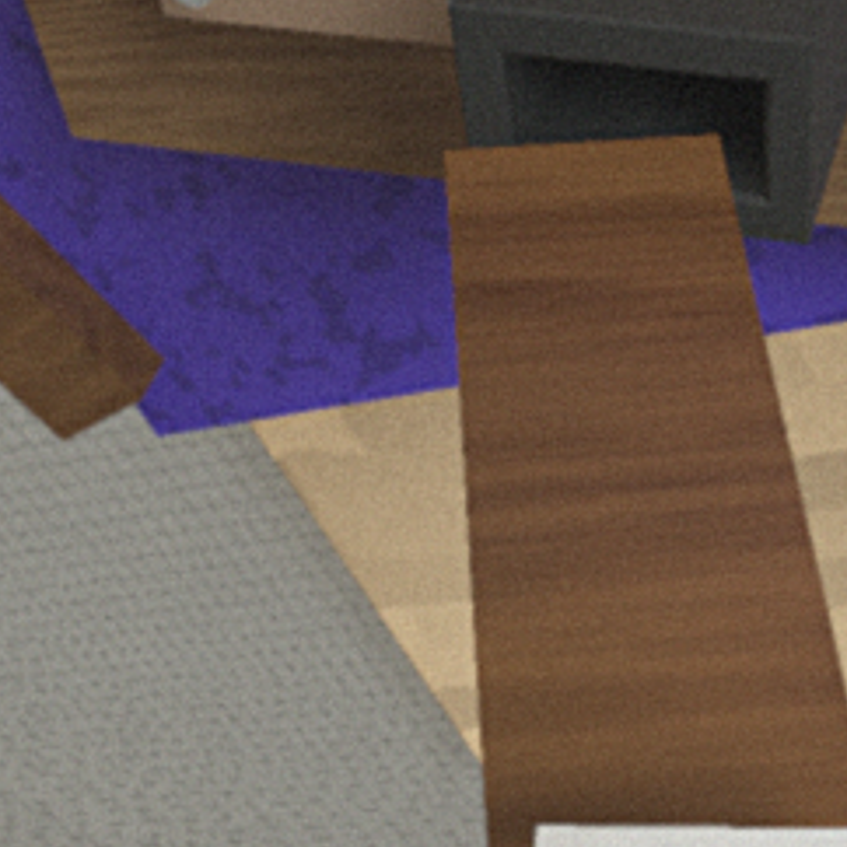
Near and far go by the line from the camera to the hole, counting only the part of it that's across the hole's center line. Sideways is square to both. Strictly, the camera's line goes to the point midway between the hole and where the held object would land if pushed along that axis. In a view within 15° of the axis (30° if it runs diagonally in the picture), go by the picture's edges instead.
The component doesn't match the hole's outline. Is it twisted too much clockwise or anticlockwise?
clockwise
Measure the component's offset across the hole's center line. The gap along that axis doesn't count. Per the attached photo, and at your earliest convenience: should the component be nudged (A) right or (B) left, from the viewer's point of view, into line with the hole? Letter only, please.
A
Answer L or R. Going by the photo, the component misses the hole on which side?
L
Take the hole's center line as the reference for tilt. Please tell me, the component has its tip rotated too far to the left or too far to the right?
Too far to the left.
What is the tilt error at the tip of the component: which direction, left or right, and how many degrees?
Left, 16°
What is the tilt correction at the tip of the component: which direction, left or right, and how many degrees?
Right, 16°
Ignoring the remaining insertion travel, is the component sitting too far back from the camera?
Yes.
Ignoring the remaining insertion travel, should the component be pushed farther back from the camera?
No.
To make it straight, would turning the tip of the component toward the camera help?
Yes
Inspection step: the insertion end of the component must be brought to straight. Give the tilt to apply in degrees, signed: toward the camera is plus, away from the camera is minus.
11°
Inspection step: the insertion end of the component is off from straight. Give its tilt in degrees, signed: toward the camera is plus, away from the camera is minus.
-11°
